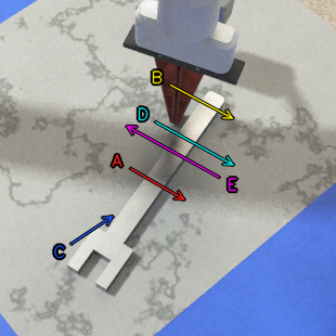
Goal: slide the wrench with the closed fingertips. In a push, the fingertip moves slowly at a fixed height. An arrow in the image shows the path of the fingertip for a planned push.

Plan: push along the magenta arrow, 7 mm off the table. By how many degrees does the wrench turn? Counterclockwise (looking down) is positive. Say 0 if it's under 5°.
34
